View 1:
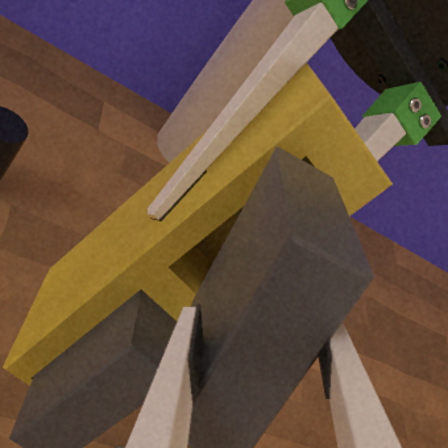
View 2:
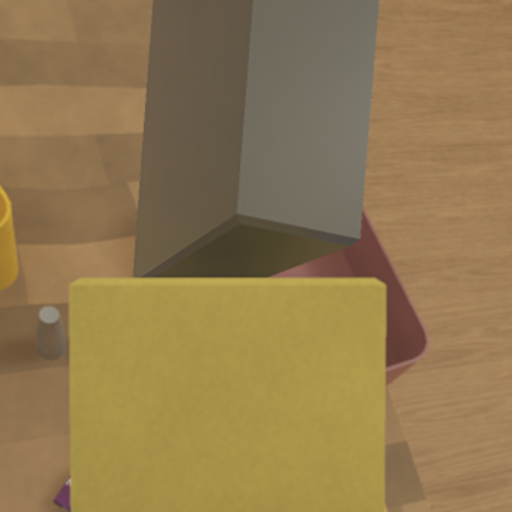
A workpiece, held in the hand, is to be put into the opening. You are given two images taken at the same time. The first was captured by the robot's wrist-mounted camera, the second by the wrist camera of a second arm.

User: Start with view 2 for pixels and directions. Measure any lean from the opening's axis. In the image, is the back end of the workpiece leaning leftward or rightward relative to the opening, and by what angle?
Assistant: Rightward, 4°
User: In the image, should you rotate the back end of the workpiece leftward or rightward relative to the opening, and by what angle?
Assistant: Leftward, 4°
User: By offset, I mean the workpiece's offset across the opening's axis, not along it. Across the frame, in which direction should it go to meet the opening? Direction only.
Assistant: left
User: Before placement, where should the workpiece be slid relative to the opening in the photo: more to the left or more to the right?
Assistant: It should be slid more to the left.
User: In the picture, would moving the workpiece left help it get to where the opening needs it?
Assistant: Yes
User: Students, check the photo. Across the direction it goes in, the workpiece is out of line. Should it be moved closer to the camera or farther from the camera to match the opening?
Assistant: Farther
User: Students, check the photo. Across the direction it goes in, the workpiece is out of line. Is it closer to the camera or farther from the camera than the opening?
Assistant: Closer
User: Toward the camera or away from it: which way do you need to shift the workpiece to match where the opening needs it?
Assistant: Away
